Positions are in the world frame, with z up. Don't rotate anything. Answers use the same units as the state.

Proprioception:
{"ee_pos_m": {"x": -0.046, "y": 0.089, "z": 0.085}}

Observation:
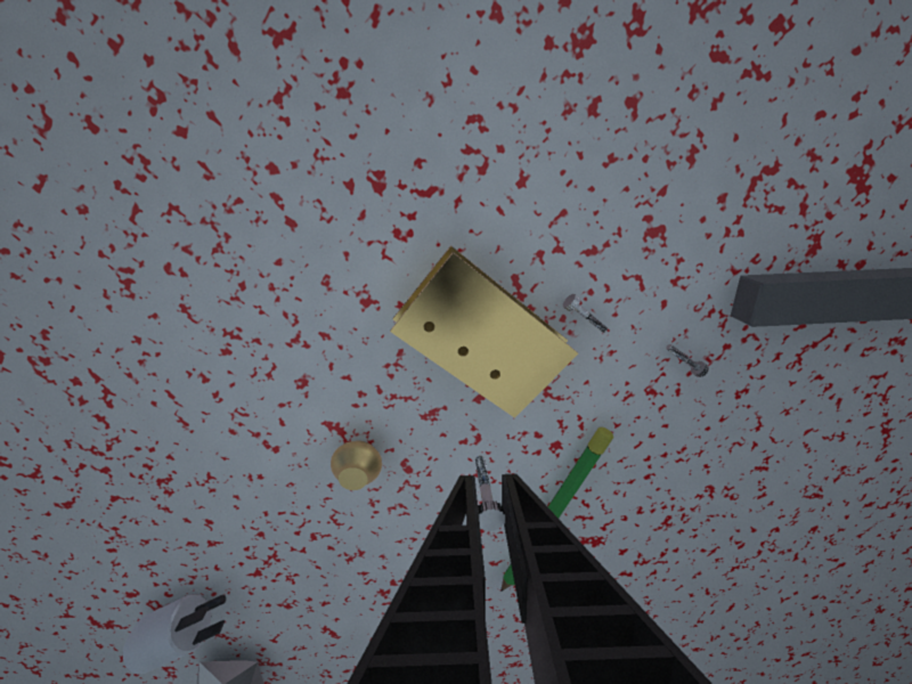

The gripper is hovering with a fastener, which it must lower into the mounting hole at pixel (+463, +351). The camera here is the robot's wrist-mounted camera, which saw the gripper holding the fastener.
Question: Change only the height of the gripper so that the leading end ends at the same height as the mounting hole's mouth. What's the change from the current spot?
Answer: {"x": 0.000, "y": 0.000, "z": -0.054}
